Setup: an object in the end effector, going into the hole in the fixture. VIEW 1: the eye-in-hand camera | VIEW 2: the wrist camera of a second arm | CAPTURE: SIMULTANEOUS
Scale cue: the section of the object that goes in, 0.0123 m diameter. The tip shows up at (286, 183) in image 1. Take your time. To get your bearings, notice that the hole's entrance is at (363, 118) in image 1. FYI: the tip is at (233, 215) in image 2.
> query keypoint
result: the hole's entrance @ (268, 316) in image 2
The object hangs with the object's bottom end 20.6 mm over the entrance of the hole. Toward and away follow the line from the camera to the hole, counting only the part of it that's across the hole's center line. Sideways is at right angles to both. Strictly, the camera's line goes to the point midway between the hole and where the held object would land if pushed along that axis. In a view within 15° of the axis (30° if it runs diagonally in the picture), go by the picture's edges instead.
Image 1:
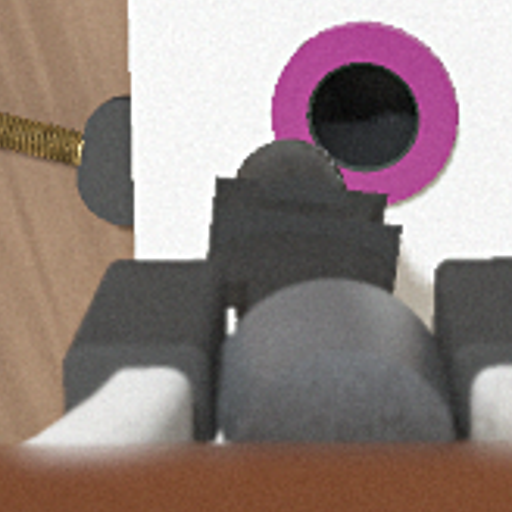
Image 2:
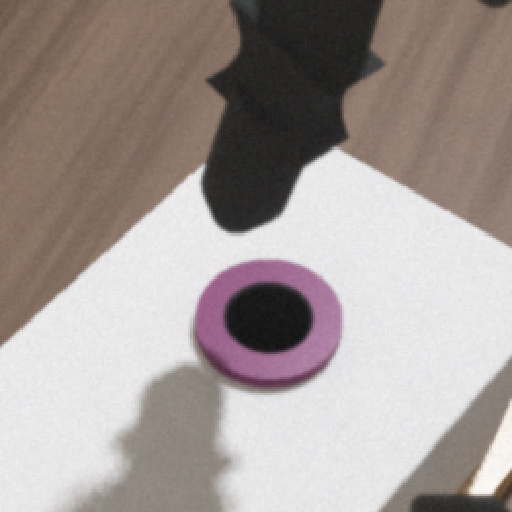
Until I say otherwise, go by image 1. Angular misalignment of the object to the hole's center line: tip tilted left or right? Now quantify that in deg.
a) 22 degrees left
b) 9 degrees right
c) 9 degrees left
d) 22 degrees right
c
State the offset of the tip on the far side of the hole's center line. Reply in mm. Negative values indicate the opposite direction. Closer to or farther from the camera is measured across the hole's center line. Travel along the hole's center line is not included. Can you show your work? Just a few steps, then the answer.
Image 1: tip at (286, 183), hole at (363, 118)
Image 2: tip at (233, 215), hole at (268, 316)
Let g be the gap along the axis, d the offset away from image 1's camera, and s the offset to the right in image 1
s ≈ -4.3 mm
In image 1 it looks 10.1 mm out along the axis: 0.3 g + 0.95 d + 0.04 s = 10.1
In image 2 it looks 13.7 mm out along the axis: 0.6 g - 0.4 d - 0.7 s = 13.7
Solving: g = 20.7 mm, d = 4.3 mm
=> +4.3
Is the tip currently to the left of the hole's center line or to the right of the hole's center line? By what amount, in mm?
left, 4.3 mm
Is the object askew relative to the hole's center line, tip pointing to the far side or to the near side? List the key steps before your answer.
Tip at (286, 183)
50 mm back along its center line: (315, 320)
If it were straight, that would be at (178, 372)
The difference has a component of 100.7 px to the near side
At about 11.16 px/mm, that's 100.7 / 11.16 = 9.0 mm
Its back end leans asin(9.0 / 50) = 10° that way, so its tip points to the far side
=> far side
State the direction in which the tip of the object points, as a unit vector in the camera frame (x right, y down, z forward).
[-0.07, -0.25, 0.97]
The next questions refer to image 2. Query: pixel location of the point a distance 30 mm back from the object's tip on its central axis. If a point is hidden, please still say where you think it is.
(297, 57)
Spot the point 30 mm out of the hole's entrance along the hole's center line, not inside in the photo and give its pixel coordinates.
(279, 178)
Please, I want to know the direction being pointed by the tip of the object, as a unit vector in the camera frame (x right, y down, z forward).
[-0.19, 0.41, 0.89]
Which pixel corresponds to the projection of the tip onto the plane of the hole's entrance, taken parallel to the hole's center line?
(231, 305)
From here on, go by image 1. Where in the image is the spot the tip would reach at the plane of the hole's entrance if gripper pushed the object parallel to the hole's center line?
(315, 131)
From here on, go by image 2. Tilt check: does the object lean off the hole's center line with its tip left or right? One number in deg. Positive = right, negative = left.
-13
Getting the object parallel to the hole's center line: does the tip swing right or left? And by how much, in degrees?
right, 13 degrees
